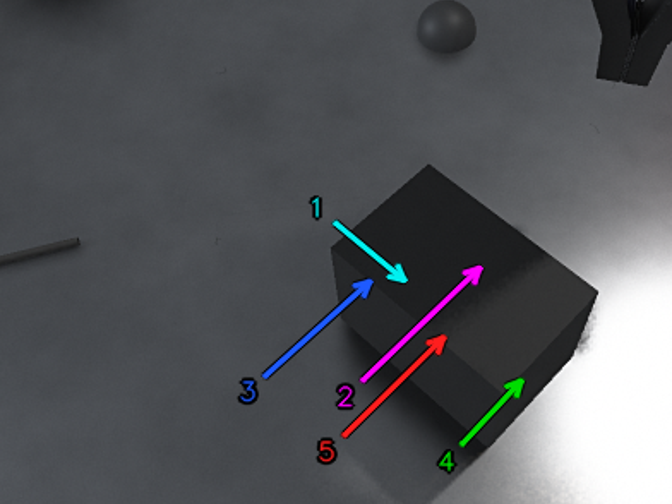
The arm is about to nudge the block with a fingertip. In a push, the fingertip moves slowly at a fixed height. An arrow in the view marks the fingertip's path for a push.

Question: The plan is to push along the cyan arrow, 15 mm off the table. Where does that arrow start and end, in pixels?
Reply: From (335, 223) to (404, 280)

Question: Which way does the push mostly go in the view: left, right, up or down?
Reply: right

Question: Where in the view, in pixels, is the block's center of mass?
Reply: (458, 305)

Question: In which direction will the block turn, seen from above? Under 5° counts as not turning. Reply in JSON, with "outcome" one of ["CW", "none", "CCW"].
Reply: {"outcome": "none"}
